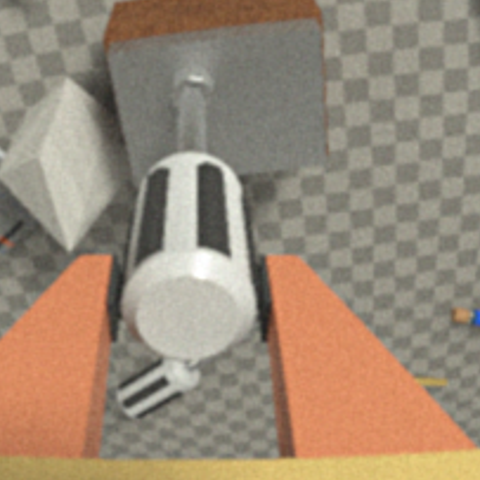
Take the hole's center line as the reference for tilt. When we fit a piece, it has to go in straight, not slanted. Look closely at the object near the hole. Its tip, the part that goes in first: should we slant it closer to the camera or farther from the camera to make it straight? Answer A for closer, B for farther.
A
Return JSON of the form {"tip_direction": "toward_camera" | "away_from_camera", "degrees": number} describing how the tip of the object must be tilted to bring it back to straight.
{"tip_direction": "toward_camera", "degrees": 7}
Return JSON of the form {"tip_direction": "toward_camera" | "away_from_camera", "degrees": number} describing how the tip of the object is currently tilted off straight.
{"tip_direction": "away_from_camera", "degrees": 7}
